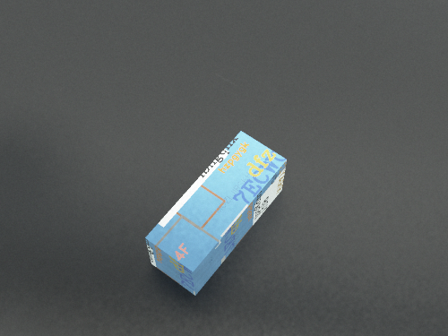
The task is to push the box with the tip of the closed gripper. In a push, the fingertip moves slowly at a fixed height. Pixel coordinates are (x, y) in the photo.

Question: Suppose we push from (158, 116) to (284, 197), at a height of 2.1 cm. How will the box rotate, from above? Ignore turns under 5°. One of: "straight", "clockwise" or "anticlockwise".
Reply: clockwise
